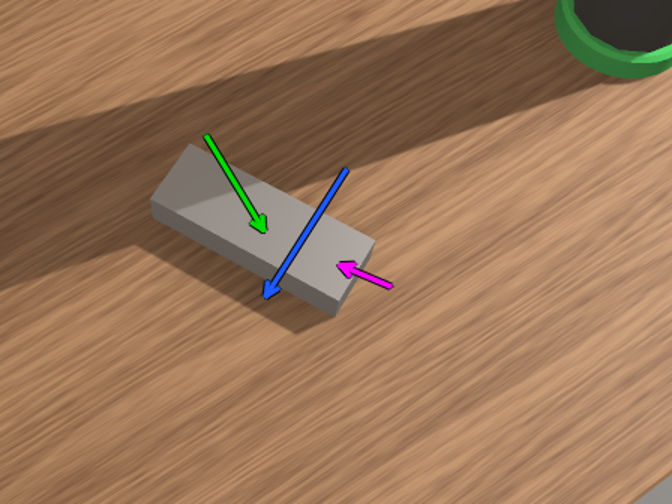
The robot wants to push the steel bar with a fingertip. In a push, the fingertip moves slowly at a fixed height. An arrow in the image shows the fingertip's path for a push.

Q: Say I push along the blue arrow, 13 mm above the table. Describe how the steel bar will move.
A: It slides, and turns clockwise by about 50° (seen from above).
